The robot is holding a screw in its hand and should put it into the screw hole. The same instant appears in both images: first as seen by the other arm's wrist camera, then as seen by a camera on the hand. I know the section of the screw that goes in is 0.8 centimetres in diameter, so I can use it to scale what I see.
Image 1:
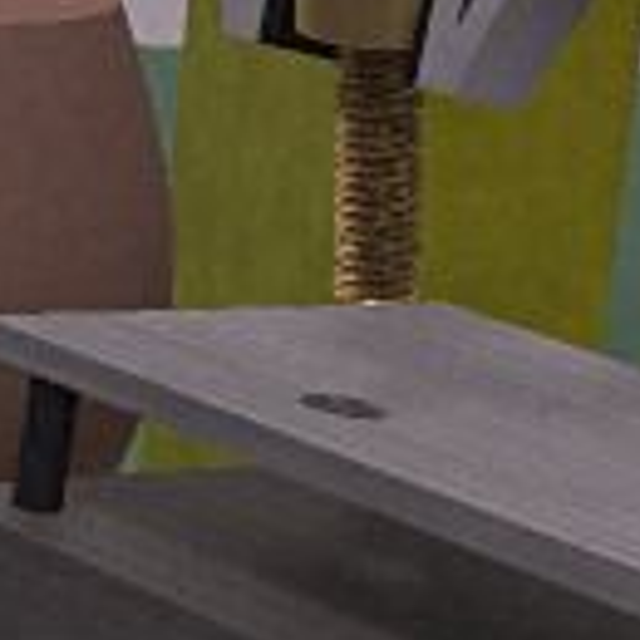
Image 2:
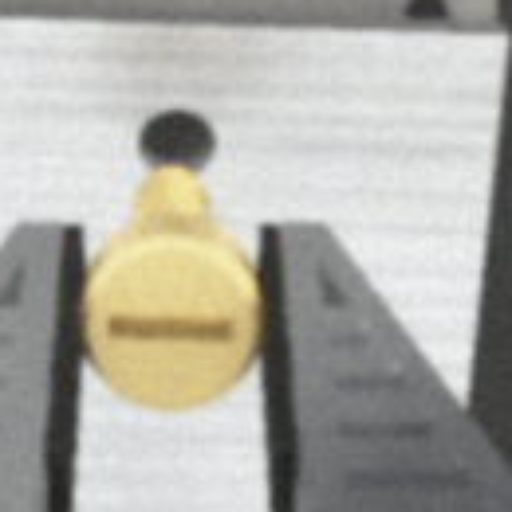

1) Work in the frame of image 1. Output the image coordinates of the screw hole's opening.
(345, 407)

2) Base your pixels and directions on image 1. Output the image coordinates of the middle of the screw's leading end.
(376, 293)

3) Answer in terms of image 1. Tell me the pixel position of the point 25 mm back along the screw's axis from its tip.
(381, 25)

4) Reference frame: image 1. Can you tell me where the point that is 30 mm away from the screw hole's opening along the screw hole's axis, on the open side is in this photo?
(403, 81)

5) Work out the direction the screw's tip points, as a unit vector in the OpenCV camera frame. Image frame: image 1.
[0.01, 0.93, 0.37]

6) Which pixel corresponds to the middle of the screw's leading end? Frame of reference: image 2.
(170, 203)

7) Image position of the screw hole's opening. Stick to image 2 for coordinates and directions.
(176, 144)

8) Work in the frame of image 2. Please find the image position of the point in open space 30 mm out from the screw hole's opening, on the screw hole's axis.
(177, 309)

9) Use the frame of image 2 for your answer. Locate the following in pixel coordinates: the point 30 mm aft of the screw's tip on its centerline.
(171, 318)

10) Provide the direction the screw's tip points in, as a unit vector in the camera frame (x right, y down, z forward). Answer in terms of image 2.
[0.00, -0.10, 1.00]

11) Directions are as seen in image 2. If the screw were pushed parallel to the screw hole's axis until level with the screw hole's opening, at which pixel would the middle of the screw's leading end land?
(170, 150)

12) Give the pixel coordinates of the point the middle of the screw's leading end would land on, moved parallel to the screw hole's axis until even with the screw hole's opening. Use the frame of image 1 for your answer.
(356, 408)

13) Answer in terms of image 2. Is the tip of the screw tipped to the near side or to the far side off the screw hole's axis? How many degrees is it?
Far side, 13 degrees

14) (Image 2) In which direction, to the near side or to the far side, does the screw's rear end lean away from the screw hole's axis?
Near side

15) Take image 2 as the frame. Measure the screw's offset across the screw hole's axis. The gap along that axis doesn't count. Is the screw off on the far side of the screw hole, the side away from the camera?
Yes

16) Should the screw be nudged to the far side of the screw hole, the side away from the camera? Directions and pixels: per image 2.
No
